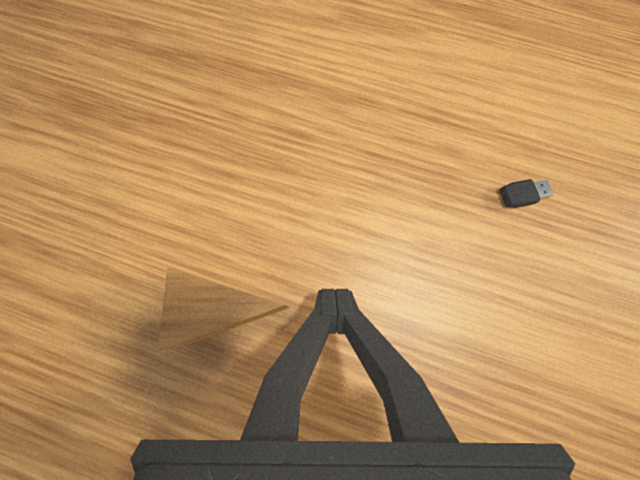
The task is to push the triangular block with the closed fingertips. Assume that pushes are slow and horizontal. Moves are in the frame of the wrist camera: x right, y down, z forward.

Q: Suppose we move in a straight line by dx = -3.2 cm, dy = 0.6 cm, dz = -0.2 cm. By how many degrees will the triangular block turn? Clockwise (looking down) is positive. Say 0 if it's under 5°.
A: 0

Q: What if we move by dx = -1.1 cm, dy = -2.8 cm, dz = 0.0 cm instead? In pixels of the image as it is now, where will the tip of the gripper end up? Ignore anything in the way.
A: (316, 250)

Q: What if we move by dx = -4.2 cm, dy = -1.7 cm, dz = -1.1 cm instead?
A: (257, 270)

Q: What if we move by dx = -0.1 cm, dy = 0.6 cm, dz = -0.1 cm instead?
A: (333, 308)

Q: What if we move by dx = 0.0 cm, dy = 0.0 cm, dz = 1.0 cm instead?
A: (333, 294)

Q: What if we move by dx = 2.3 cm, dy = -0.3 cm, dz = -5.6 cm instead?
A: (400, 319)

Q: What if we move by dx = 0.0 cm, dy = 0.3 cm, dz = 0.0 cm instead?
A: (334, 303)

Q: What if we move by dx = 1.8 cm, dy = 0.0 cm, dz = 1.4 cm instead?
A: (362, 293)
